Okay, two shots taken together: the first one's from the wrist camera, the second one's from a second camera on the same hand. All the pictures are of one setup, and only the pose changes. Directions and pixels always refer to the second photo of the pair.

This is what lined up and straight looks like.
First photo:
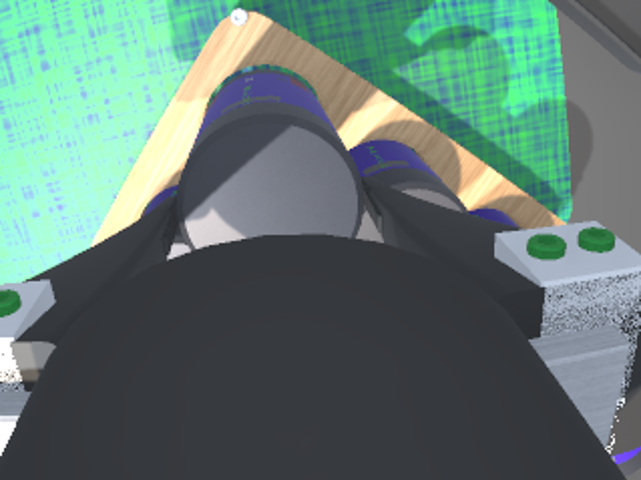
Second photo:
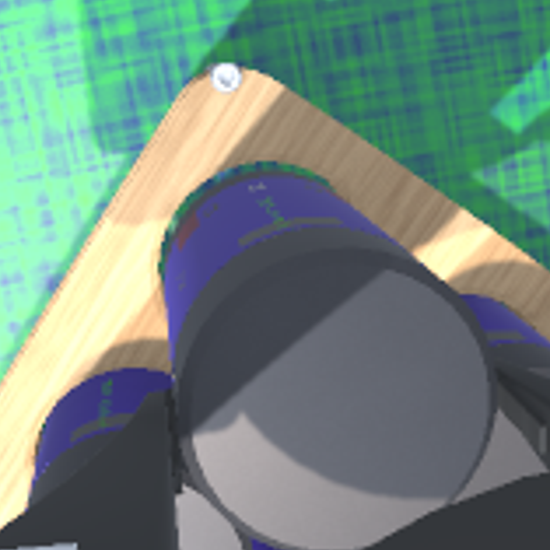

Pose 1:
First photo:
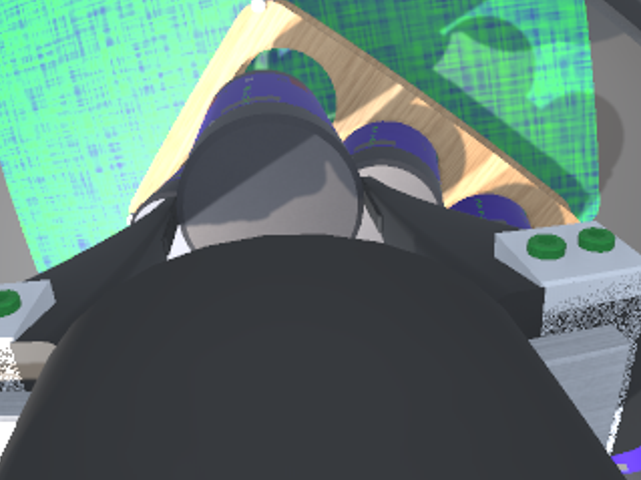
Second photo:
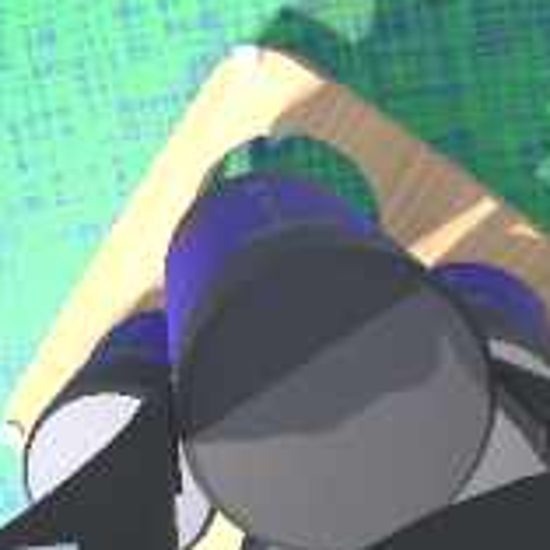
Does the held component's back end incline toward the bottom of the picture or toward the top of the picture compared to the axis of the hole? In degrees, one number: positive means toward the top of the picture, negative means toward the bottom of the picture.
2

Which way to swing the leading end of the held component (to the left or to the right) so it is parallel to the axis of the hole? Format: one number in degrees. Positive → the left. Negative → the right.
-13

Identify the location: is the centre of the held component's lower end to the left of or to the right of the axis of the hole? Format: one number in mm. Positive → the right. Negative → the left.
0.0

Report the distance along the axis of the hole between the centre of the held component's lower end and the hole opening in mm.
Unclear from this far: roughly 26 to 55 mm. A closer look would settle it.

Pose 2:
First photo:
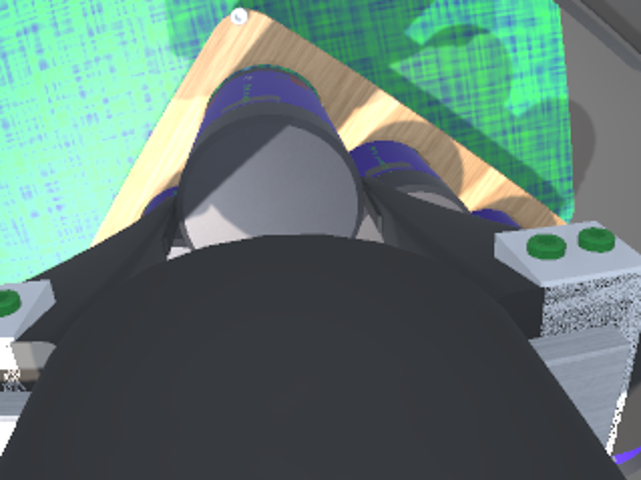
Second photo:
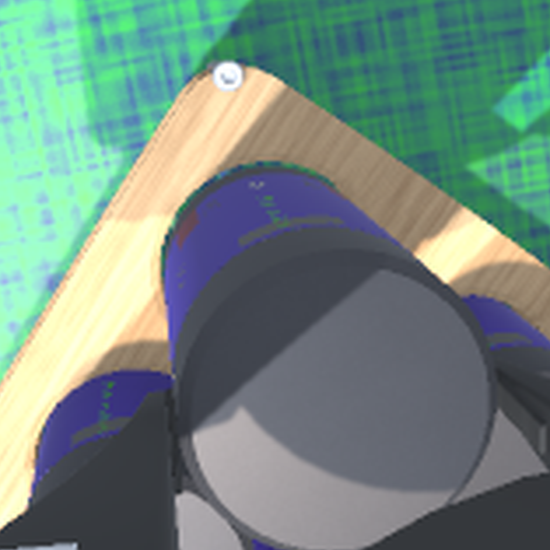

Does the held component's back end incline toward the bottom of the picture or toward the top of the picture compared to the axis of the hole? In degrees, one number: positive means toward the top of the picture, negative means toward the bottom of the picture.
0

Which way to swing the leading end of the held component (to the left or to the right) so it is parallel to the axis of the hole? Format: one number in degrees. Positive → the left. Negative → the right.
0

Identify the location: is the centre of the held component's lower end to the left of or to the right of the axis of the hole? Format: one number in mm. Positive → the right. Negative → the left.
-0.3

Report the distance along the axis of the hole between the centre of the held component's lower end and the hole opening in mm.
Unclear from this far: roughly 0 to 19 mm. A closer look would settle it.

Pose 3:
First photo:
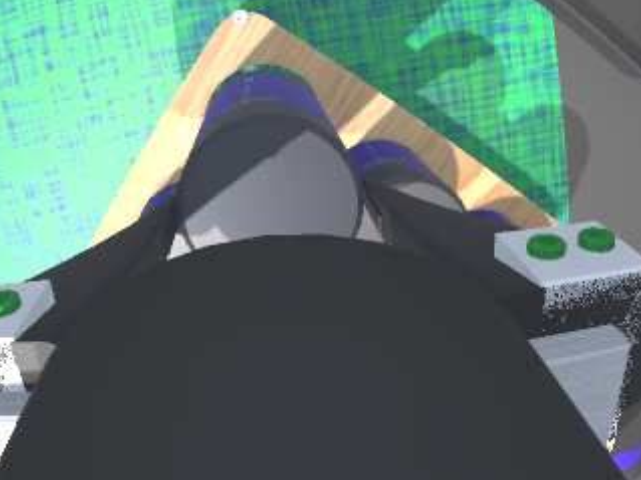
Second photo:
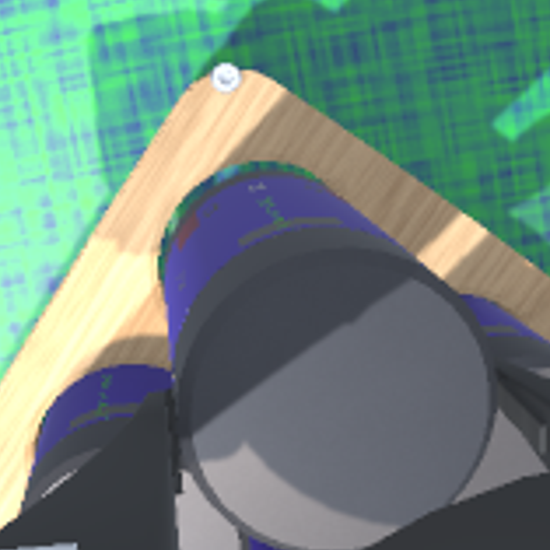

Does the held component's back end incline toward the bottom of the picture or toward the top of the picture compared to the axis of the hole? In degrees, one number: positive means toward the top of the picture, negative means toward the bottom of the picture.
-2

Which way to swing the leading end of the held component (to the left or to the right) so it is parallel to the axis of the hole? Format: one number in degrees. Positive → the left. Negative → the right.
0

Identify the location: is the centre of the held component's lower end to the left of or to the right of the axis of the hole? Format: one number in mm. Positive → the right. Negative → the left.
0.1

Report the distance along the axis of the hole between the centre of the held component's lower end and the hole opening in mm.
Unclear from this far: roughly 0 to 26 mm. A closer look would settle it.

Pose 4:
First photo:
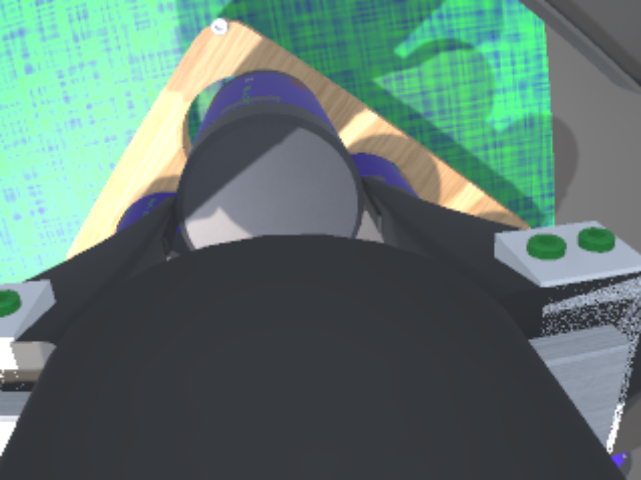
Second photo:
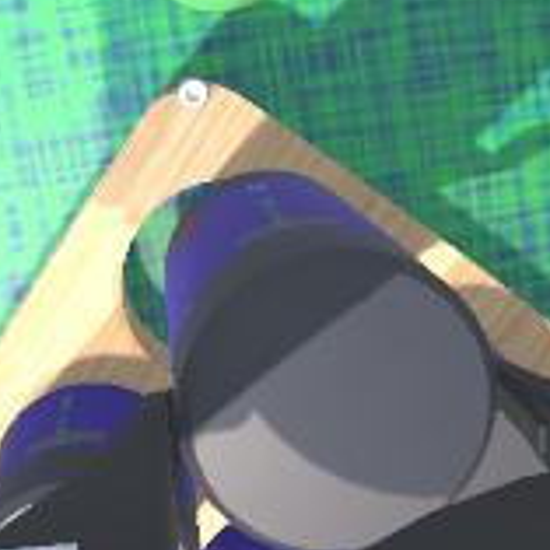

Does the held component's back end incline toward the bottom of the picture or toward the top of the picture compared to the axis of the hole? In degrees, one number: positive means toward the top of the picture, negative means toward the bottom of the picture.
0

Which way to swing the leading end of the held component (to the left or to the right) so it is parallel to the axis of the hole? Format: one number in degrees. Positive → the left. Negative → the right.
0

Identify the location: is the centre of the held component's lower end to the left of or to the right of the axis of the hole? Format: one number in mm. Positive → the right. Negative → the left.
8.7

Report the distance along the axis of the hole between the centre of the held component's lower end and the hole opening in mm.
Unclear from this far: roughly 0 to 20 mm. A closer look would settle it.
